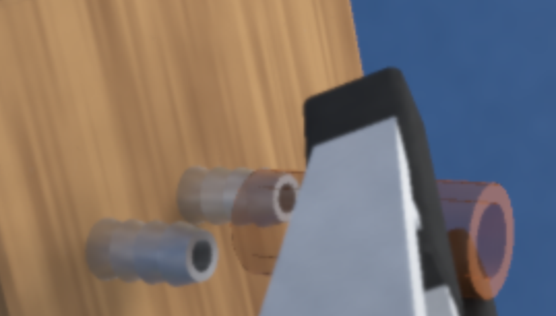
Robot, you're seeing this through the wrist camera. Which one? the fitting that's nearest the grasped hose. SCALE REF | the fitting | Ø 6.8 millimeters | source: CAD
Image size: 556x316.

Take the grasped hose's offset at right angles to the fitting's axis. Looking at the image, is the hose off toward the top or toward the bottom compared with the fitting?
It's off toward the top of the image.
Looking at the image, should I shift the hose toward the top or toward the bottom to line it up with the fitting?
Shift it toward the bottom of the image.
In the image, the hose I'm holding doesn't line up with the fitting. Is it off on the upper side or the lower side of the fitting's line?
upper
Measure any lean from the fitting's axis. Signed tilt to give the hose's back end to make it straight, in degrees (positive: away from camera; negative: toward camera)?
-4°
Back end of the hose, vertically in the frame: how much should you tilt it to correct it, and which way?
2°, up
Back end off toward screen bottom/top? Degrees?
Toward screen bottom, 2°
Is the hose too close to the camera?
No.
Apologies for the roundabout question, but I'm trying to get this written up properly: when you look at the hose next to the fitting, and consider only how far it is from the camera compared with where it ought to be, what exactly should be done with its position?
Move it closer to the camera
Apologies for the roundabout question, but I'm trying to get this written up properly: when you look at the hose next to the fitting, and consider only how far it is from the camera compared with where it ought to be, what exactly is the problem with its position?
It's too far from the camera
